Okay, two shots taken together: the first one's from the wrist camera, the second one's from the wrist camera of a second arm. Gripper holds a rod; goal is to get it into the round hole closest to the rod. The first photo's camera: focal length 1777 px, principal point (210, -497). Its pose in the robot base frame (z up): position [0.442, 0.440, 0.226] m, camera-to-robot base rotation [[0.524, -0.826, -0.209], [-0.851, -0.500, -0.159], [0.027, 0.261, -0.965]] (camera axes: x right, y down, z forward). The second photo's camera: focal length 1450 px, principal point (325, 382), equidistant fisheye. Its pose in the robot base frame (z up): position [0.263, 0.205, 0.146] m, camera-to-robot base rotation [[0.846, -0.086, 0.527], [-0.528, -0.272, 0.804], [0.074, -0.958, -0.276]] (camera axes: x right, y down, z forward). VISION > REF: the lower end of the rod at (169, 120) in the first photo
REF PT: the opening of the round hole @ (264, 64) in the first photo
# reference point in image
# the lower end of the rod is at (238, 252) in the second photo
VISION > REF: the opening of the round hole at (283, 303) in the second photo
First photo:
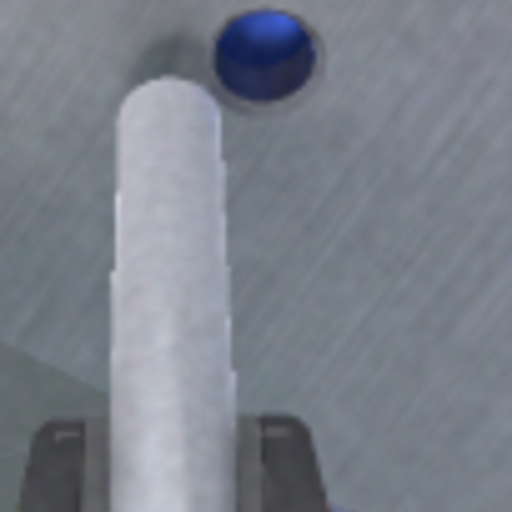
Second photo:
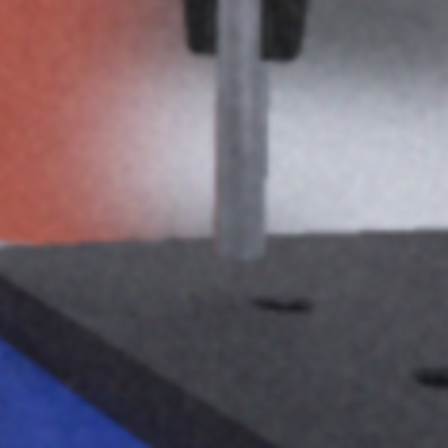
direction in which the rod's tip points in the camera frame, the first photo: [-0.03, -0.34, 0.94]

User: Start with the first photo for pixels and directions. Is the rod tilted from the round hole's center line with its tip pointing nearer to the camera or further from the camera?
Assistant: nearer

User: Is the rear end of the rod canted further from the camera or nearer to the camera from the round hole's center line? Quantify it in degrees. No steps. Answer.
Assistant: 5 degrees further
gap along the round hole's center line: 0.0068 m
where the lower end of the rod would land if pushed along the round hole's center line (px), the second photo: (236, 296)
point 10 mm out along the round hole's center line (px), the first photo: (272, 136)
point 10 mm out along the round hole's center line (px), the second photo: (287, 239)
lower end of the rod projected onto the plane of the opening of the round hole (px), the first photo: (169, 71)
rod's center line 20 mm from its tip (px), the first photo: (171, 314)

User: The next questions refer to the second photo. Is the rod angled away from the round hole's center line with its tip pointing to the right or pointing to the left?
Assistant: right

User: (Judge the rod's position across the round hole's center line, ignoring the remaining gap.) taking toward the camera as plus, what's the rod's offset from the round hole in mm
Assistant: -3.3 mm

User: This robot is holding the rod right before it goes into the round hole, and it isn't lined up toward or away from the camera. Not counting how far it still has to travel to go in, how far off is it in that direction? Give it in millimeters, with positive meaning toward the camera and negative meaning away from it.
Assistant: -3.3 mm
